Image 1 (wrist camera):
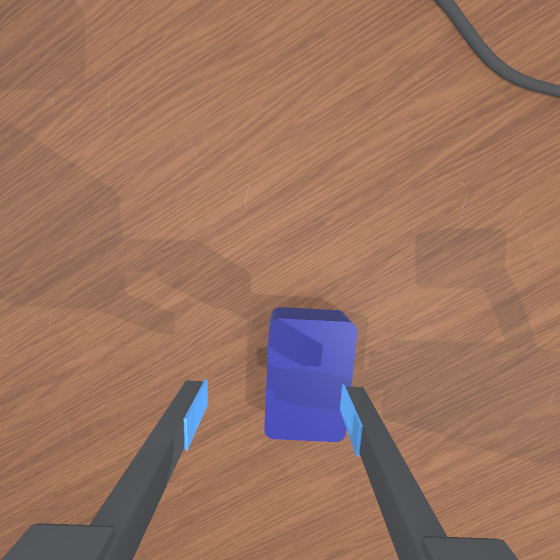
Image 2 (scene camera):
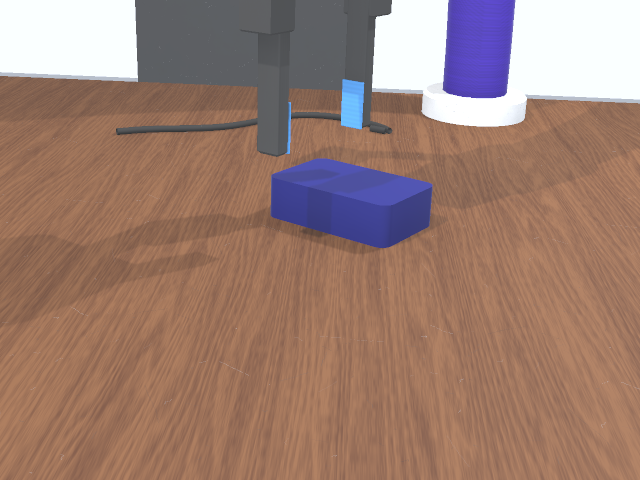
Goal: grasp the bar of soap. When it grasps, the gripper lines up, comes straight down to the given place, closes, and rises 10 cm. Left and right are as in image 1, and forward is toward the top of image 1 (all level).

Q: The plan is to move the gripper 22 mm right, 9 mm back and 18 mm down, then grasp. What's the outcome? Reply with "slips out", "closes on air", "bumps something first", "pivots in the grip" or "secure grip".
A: closes on air
